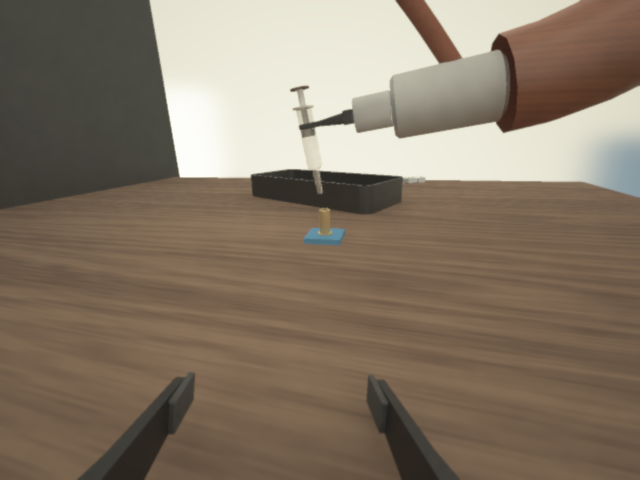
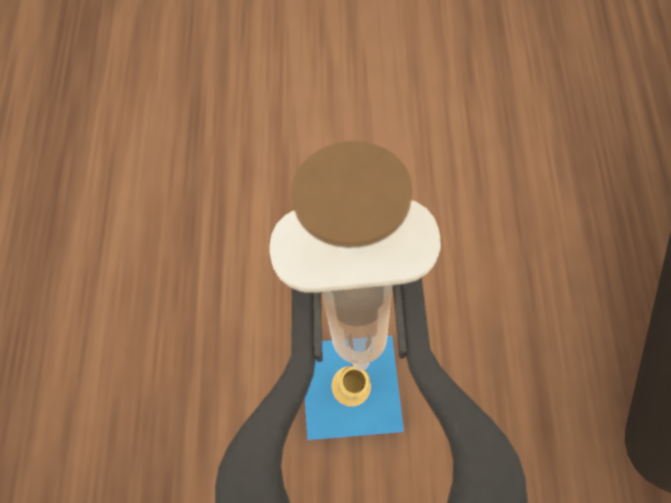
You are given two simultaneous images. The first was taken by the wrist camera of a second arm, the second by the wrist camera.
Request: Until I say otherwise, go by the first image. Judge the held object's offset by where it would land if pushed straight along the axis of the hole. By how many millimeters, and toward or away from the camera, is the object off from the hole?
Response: 2.4 mm away from the camera.

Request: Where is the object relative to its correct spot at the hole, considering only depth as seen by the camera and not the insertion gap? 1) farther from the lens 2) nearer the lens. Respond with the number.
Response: 1

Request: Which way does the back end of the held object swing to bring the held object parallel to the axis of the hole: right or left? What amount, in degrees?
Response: 9 deg right

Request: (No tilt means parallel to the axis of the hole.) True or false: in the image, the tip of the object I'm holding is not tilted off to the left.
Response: True

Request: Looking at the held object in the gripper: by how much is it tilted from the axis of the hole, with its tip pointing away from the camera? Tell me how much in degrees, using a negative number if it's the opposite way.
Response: 1

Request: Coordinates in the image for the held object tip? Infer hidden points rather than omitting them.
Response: [320, 193]

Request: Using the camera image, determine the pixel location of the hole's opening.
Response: [324, 209]

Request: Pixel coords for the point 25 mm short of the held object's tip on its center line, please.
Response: [314, 166]

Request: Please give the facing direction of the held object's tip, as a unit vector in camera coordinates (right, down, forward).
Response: [0.19, 0.93, 0.33]

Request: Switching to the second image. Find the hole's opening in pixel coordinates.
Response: [354, 381]

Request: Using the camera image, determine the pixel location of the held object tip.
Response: [360, 362]

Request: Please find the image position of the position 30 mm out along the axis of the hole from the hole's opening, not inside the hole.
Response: [360, 372]

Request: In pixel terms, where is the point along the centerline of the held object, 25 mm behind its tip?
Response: [359, 336]

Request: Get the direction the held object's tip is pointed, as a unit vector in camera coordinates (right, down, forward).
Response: [0.08, 0.45, 0.89]

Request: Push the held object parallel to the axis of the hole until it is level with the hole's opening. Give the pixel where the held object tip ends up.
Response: [357, 367]

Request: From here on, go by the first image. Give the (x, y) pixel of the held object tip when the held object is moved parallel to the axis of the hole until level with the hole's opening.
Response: [320, 209]
